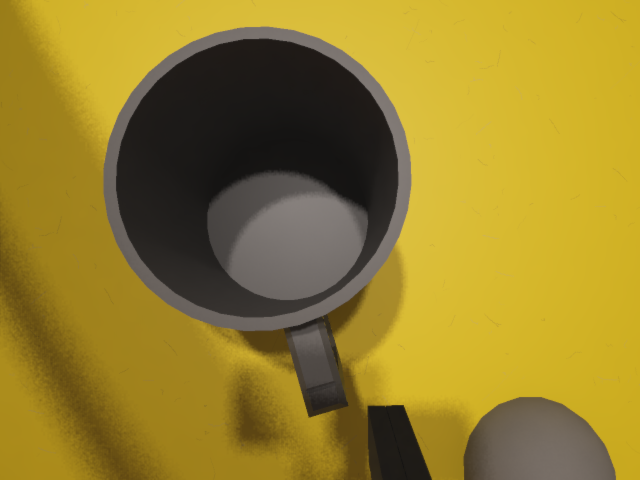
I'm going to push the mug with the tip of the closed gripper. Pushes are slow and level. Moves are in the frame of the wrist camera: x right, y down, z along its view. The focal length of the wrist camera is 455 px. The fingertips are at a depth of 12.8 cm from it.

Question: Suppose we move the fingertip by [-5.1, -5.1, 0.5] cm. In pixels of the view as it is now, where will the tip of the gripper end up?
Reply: [207, 248]

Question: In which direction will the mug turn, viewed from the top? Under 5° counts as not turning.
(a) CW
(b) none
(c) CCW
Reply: a

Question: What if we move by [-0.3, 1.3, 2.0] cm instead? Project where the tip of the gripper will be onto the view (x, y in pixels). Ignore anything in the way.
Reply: [367, 443]

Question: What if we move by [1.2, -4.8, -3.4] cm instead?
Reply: [467, 269]

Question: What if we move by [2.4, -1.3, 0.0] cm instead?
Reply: [472, 383]

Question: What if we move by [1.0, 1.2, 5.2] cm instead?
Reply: [391, 406]

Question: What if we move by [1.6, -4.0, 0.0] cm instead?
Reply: [441, 289]
